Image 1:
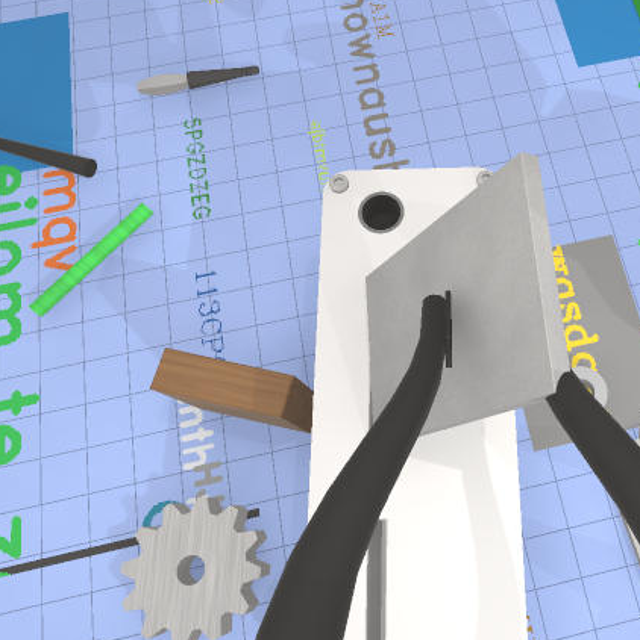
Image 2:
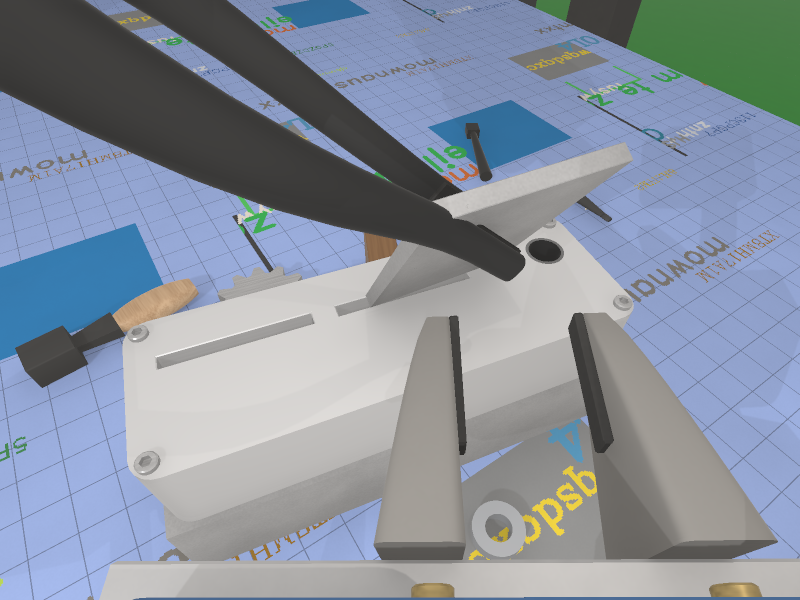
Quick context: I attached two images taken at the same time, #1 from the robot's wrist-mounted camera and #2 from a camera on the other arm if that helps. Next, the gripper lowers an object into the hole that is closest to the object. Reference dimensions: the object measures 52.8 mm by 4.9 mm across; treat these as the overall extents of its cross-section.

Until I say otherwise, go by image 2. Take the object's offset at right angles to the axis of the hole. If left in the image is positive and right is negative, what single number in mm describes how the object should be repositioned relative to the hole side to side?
+10.1 mm
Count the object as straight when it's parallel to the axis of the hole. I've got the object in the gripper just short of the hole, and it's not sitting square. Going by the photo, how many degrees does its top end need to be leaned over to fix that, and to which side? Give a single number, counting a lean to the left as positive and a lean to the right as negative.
14°
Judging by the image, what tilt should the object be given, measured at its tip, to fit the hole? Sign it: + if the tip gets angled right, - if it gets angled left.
14°
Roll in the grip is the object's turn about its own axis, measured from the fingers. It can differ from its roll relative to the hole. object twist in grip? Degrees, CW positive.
-4°
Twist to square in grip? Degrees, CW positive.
+4°
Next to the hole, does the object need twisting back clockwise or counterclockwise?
clockwise
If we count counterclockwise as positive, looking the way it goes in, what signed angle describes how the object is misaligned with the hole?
4°
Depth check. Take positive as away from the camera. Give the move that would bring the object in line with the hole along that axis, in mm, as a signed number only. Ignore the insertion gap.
-5.2
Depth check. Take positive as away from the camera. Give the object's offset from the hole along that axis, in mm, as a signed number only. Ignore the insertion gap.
+5.2
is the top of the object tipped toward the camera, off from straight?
yes
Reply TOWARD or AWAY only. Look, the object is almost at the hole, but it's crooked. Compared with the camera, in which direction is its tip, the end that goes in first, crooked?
AWAY
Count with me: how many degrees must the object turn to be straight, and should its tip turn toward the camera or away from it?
29 degrees, toward the camera.
